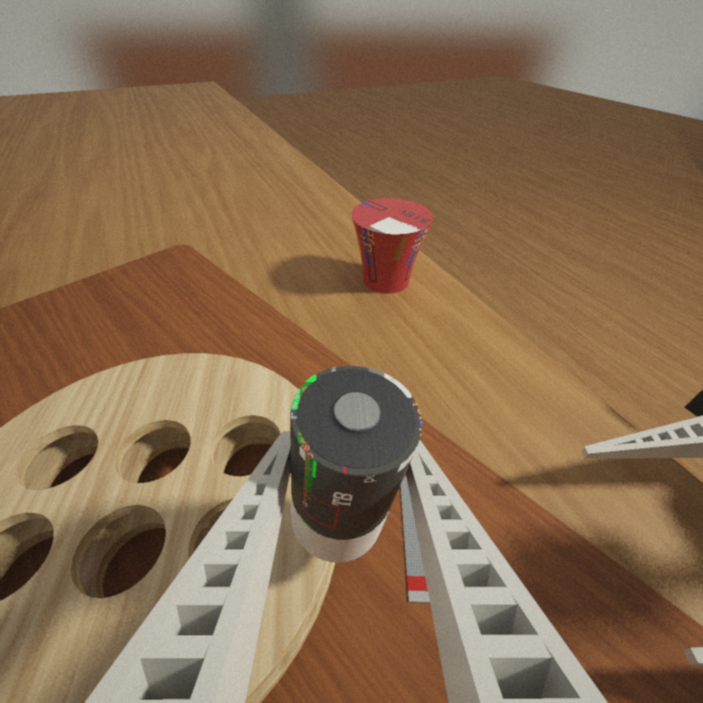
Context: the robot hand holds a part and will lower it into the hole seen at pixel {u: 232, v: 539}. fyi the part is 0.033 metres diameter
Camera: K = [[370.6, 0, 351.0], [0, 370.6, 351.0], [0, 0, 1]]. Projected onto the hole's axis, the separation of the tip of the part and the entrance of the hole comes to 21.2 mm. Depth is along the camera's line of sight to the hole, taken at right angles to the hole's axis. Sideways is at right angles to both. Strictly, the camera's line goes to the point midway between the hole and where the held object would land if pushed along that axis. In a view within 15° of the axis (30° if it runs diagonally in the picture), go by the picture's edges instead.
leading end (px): [337, 512]
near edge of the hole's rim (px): [242, 583]
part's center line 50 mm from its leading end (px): [352, 437]
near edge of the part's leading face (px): [356, 558]
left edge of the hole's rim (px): [188, 558]
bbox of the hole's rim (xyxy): [188, 497, 275, 587]
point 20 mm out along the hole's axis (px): [220, 519]
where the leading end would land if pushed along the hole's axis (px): [338, 534]
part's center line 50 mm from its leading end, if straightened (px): [333, 436]
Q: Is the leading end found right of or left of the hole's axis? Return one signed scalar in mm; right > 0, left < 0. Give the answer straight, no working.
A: +38.9
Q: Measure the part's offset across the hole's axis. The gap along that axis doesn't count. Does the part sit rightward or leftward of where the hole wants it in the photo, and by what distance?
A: Rightward, 38.9 mm
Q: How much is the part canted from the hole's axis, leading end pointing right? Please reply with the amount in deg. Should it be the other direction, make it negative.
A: -5.2
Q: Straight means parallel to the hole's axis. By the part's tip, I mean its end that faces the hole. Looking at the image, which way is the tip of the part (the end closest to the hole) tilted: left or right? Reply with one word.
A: left
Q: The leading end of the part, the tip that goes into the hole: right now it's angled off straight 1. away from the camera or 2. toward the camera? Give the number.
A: 1
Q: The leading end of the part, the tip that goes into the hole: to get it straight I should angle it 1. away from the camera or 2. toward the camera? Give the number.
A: 2
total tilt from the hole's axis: 5.7 degrees
